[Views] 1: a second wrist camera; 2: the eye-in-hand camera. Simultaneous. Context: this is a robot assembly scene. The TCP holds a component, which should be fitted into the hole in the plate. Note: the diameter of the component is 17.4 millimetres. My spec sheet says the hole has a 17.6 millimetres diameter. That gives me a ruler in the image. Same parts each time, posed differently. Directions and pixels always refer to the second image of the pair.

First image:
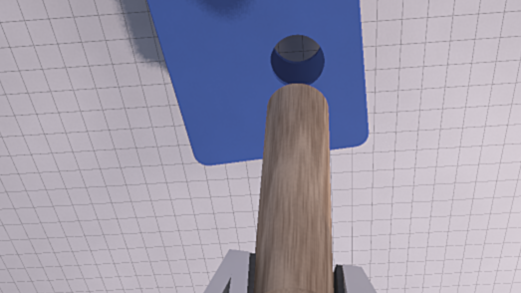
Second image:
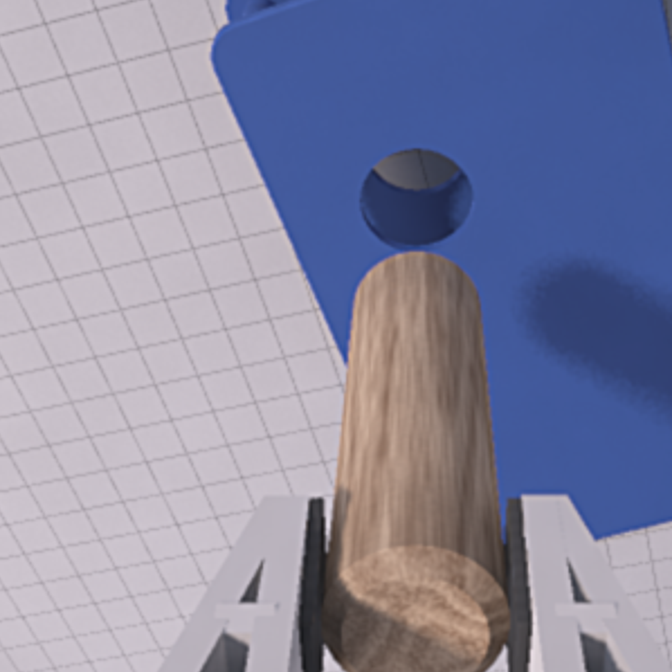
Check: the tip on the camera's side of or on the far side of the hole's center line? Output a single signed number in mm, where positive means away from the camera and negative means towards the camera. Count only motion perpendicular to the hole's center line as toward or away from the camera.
-0.1

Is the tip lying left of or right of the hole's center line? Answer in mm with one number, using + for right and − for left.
0.0

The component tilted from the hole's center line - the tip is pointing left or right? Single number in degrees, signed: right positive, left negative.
0

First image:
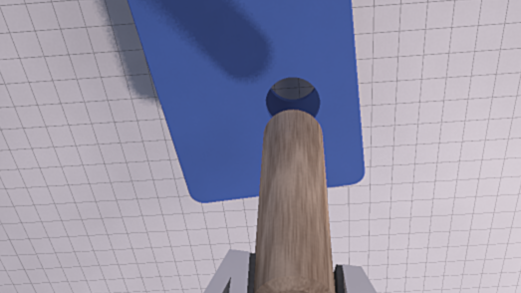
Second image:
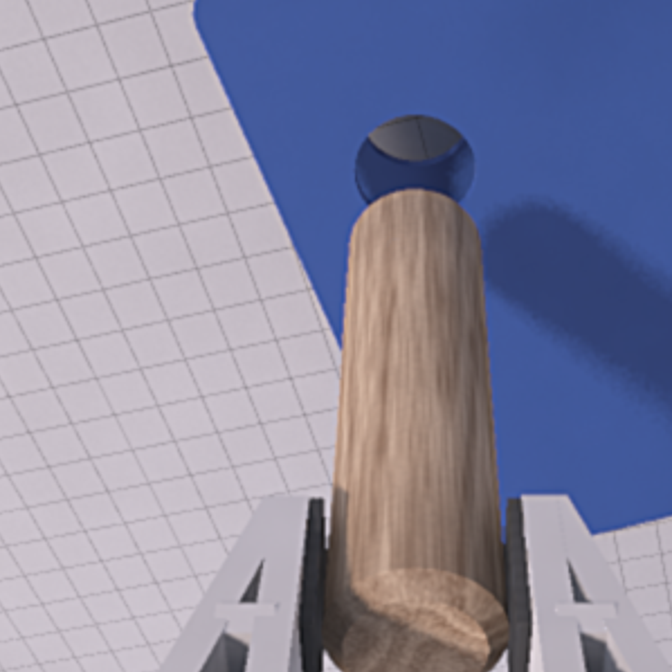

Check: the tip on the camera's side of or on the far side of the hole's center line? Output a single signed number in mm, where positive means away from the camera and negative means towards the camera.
0.0

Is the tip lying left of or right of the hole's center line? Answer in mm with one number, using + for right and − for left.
0.0

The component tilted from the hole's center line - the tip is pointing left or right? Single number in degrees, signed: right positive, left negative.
0

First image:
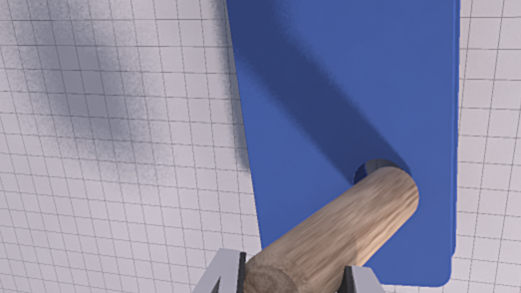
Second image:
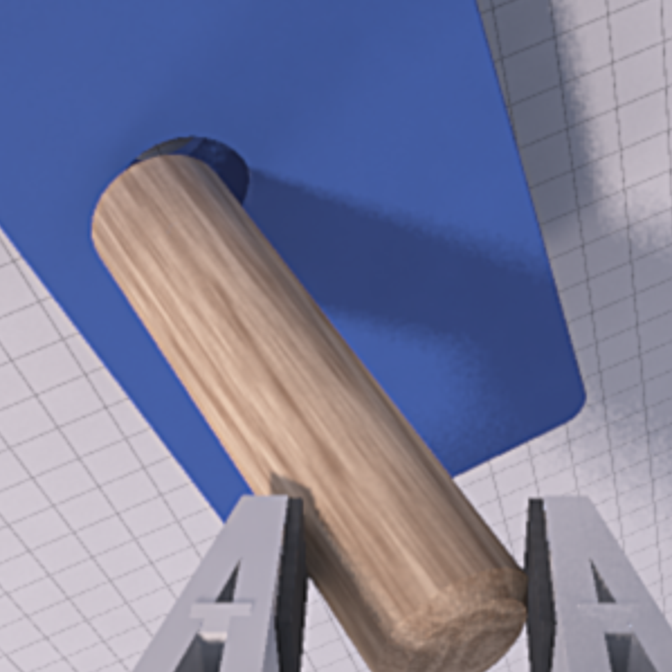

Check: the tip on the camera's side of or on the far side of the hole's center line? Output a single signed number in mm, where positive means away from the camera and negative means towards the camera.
-1.1

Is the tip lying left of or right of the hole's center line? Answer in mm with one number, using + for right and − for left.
-4.1

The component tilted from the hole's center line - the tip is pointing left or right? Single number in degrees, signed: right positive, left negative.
-10

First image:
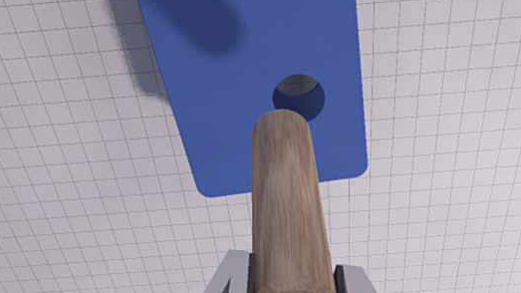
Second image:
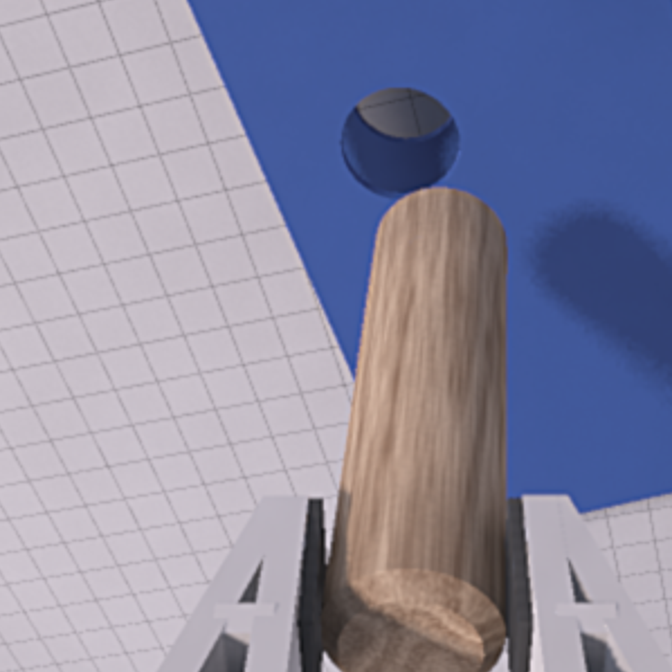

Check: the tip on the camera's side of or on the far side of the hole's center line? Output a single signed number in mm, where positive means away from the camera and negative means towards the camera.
0.8

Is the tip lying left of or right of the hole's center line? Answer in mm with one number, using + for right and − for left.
6.6

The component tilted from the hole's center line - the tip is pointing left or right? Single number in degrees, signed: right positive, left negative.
1

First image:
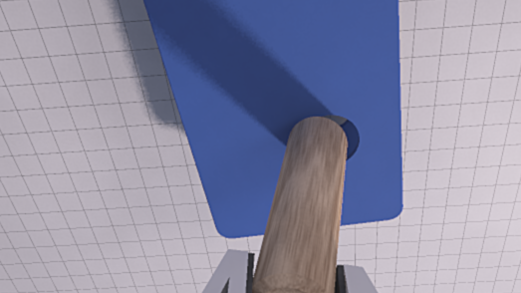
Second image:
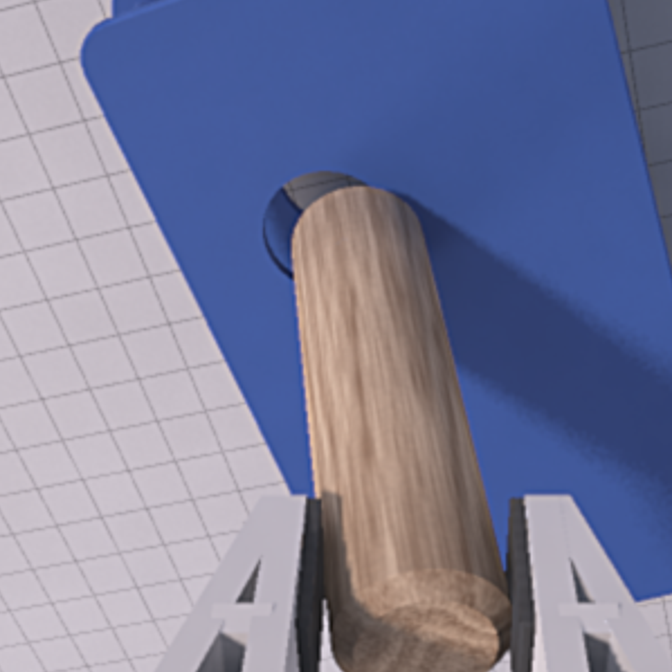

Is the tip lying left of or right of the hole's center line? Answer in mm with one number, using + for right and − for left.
3.8

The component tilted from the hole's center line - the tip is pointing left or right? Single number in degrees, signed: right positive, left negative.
-8

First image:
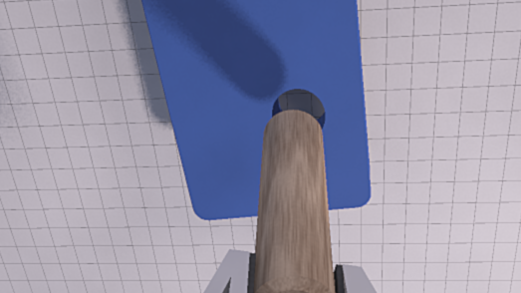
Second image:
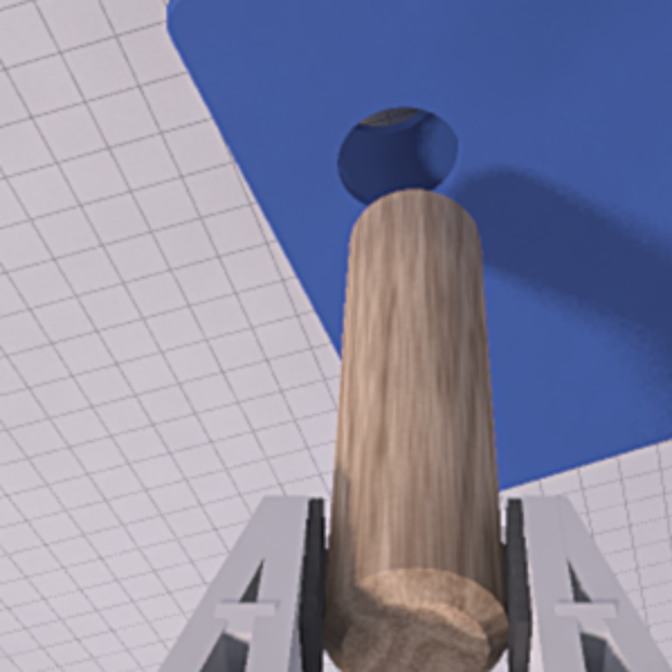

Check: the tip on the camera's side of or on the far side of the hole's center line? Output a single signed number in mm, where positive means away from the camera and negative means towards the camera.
0.0

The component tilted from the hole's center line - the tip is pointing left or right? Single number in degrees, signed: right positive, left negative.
6
